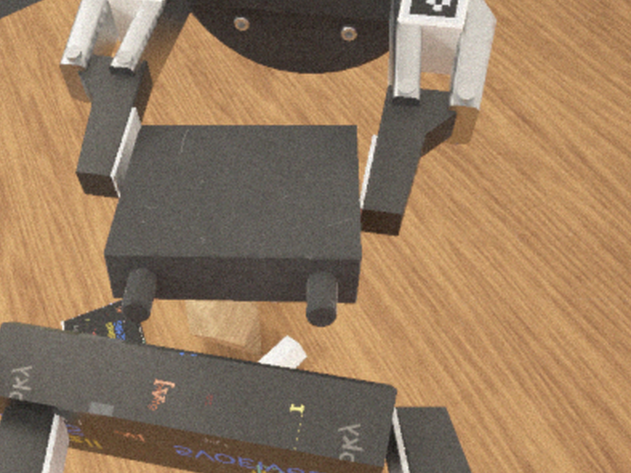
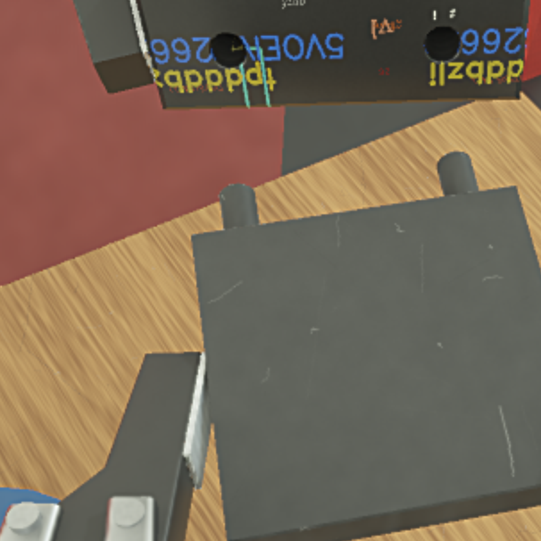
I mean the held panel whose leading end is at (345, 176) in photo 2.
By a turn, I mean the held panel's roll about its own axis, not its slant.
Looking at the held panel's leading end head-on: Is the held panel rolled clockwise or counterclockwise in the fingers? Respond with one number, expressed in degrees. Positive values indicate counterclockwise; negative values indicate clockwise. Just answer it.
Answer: 2

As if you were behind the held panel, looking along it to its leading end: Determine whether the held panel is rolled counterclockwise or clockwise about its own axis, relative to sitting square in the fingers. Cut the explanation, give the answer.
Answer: clockwise

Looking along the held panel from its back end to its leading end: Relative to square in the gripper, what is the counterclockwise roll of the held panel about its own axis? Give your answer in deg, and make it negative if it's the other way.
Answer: -2

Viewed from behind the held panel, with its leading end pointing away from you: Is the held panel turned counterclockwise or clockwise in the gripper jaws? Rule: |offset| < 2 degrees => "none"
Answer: none
